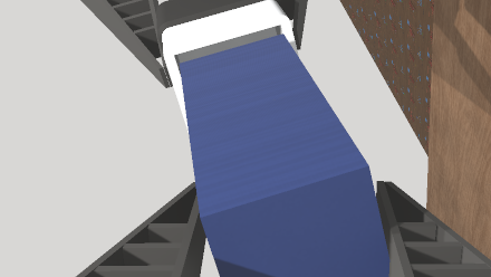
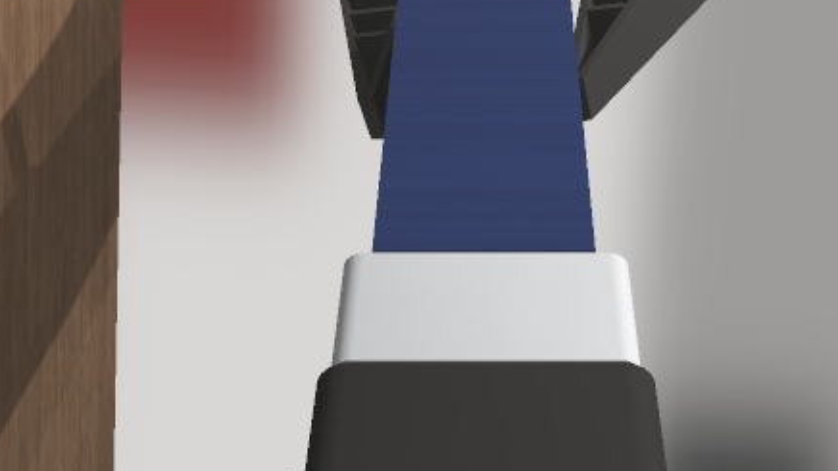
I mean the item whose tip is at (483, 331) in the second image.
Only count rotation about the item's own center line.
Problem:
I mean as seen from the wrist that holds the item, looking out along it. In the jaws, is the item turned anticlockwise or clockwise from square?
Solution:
anticlockwise
